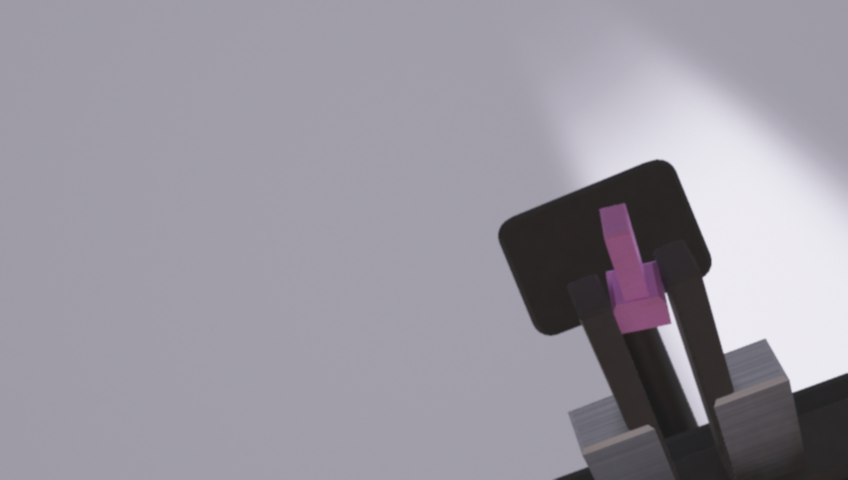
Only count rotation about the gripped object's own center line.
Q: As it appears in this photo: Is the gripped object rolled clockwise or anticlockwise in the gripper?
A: Clockwise
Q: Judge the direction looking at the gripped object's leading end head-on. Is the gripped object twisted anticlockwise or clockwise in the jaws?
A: Clockwise
